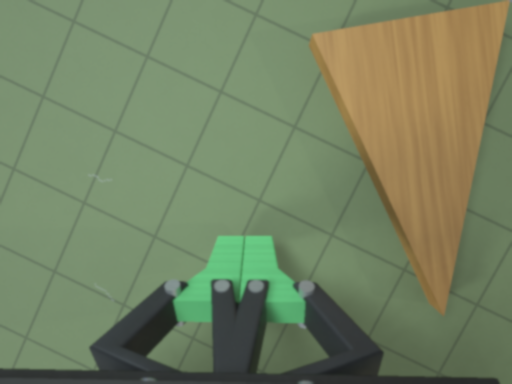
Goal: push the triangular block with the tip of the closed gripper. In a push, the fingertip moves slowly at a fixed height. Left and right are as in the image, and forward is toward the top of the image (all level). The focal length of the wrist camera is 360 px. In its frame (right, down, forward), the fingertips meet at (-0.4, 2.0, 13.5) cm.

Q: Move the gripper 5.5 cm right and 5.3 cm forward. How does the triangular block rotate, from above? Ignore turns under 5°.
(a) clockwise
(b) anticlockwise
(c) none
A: a
